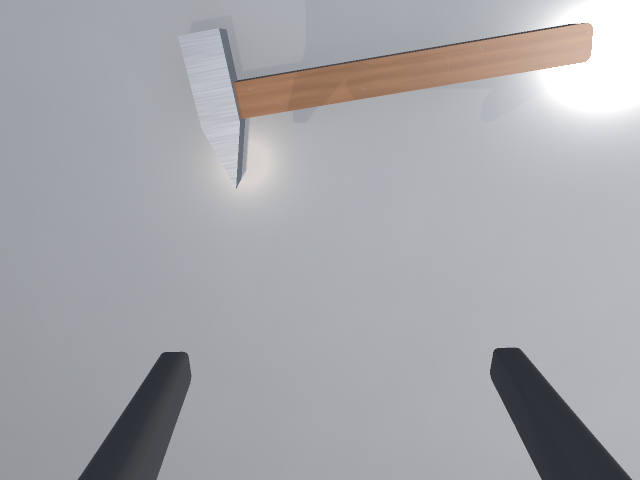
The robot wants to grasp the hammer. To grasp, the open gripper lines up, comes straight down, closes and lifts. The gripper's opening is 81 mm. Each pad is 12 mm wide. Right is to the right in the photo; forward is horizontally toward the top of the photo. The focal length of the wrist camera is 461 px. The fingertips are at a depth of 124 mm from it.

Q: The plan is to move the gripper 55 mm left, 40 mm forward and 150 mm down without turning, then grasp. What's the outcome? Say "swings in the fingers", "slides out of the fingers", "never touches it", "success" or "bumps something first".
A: success

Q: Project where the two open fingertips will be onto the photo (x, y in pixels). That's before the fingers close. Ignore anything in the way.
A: [147, 122] and [299, 121]

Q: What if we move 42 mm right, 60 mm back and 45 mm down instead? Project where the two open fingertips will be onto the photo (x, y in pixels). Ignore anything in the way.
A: [336, 411] and [533, 408]

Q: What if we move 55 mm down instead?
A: [226, 270] and [440, 268]

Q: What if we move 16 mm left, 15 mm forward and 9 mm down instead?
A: [133, 301] and [430, 297]
